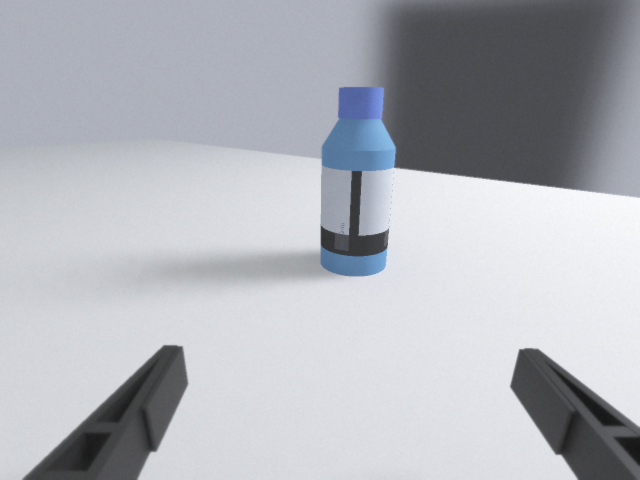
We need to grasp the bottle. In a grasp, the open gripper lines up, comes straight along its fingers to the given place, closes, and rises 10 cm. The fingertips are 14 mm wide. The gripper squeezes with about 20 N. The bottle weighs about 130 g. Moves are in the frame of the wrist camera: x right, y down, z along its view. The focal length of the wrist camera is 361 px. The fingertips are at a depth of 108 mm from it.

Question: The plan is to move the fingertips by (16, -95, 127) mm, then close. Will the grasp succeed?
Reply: Yes

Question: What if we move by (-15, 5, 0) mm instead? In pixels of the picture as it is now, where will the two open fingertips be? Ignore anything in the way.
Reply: (134, 381) and (462, 383)
